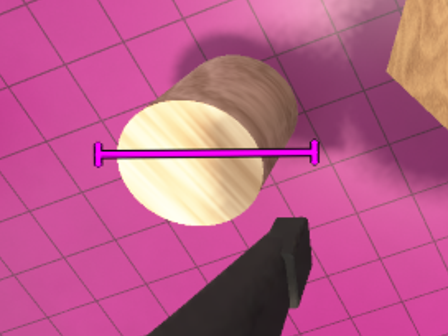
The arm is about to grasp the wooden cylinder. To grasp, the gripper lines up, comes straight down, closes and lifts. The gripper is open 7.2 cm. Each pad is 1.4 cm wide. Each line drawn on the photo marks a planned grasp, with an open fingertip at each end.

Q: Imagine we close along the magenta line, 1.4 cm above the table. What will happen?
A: It's held firmly, and lifts cleanly.
